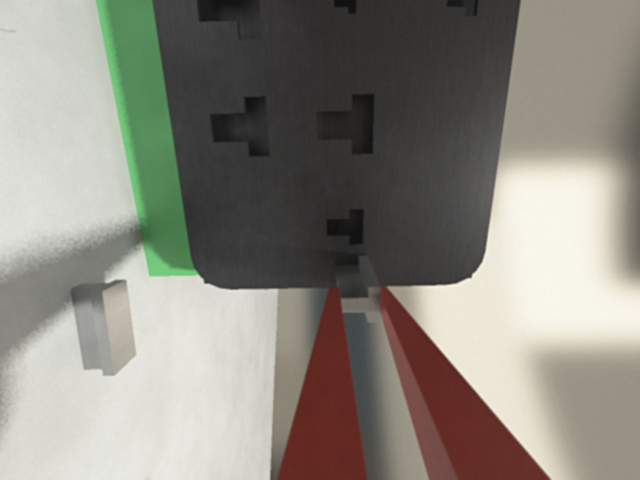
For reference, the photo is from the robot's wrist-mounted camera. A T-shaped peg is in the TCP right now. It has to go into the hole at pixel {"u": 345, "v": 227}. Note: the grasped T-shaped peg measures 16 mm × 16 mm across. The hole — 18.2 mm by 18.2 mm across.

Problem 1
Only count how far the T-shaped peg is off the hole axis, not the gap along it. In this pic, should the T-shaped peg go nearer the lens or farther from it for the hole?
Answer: Nearer
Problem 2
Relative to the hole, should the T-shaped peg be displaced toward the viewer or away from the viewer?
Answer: Toward the viewer
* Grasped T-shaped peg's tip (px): (351,271)
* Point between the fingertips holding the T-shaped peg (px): (356,290)
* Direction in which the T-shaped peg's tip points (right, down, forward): [0.00, -0.30, 0.95]
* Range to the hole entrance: 16.0 cm
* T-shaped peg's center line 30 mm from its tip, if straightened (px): (358,298)
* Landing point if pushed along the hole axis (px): (351,270)
